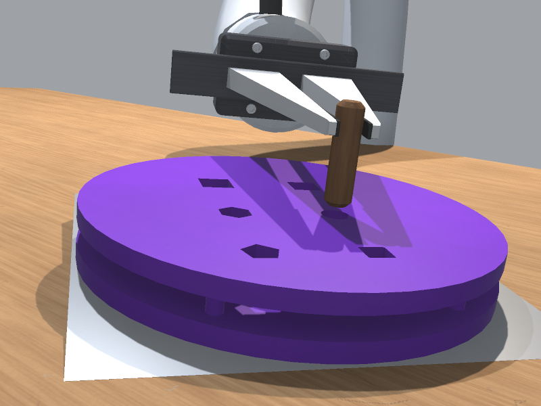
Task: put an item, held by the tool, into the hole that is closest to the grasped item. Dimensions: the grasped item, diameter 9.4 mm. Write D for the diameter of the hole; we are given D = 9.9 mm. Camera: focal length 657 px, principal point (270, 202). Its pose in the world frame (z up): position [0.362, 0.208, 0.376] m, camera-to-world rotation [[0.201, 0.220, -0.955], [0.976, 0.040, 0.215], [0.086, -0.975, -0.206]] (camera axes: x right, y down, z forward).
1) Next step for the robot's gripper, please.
It's lined up and straight, so guide it straight in.

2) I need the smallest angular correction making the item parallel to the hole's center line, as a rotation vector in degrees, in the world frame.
[0, 0, 0]

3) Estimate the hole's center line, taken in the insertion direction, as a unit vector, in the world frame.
[-0.08, -0.01, -1.00]

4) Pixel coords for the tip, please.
(337, 204)

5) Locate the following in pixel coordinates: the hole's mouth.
(335, 214)

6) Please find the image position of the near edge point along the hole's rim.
(334, 218)

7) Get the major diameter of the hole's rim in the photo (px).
29 px

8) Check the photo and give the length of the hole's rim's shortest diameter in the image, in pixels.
8 px

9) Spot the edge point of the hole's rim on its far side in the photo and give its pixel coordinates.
(335, 210)

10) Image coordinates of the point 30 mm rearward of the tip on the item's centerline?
(349, 117)

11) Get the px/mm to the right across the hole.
3.0

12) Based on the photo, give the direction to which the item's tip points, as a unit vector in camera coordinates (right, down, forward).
[-0.11, 0.95, 0.28]

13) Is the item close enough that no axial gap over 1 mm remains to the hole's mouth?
No

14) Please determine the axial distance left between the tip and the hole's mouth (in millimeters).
3.4 mm

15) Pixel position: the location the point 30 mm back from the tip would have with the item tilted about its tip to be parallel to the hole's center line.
(349, 116)

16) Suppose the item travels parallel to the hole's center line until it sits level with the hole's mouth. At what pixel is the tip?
(335, 214)
